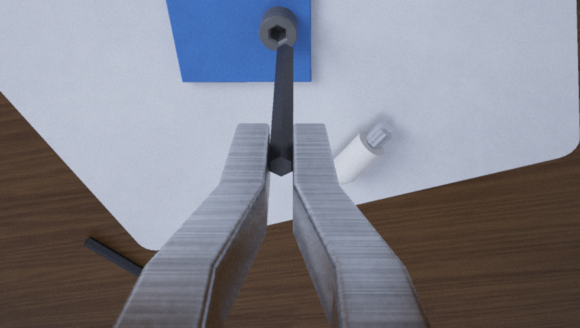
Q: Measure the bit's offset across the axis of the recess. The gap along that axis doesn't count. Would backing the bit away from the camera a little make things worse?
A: No
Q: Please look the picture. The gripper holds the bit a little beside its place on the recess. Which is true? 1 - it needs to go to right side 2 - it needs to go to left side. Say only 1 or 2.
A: 2
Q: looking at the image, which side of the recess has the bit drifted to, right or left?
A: right
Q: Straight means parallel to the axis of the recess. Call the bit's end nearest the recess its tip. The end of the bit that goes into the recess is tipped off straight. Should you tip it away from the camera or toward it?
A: toward
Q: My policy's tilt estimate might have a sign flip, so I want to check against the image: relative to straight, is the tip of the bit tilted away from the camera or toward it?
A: The tip is tilted away from the camera.
